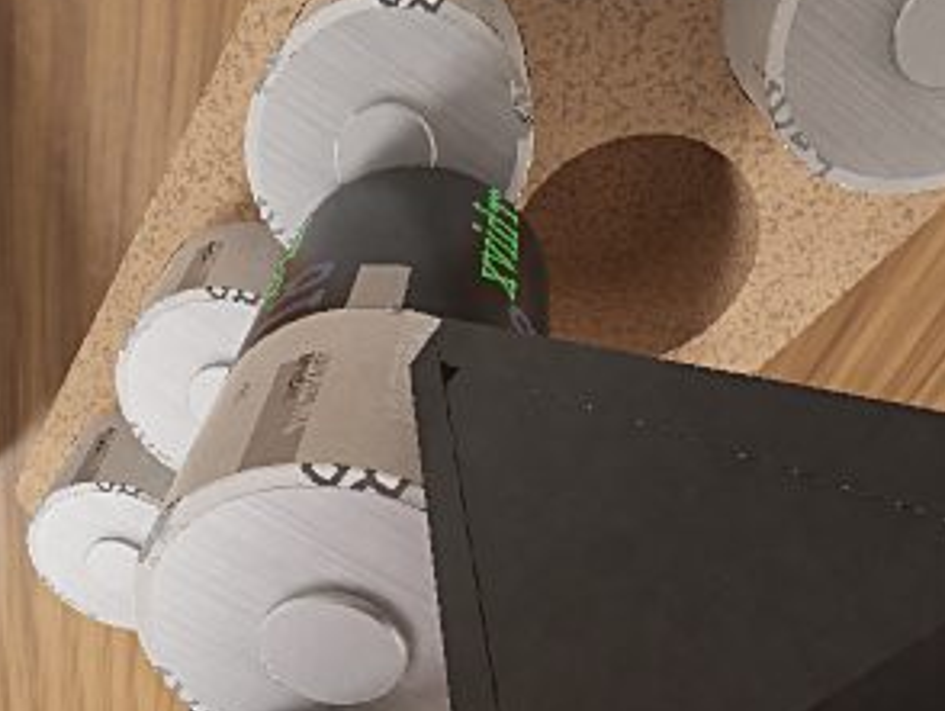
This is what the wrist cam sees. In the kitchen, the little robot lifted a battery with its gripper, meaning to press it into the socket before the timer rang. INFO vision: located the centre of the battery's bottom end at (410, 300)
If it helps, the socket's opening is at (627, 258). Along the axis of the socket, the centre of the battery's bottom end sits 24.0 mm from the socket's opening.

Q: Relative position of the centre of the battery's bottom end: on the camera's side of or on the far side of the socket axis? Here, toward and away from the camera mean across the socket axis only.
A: camera's side

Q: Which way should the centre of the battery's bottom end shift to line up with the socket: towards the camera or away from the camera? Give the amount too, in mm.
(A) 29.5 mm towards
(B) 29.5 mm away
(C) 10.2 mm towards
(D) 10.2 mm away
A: D

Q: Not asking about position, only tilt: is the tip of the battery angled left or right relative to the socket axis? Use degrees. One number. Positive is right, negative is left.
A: 2

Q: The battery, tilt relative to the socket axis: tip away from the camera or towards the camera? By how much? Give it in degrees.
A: away, 1 deg

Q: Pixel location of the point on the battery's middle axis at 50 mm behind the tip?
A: (353, 553)

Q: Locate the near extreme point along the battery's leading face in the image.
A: (388, 166)

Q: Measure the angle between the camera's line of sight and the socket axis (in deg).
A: 25 deg

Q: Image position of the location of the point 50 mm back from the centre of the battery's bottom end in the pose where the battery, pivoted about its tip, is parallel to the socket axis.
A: (379, 560)

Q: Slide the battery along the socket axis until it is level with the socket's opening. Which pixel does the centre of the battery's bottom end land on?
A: (419, 226)

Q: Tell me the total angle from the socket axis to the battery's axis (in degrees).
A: 3 deg
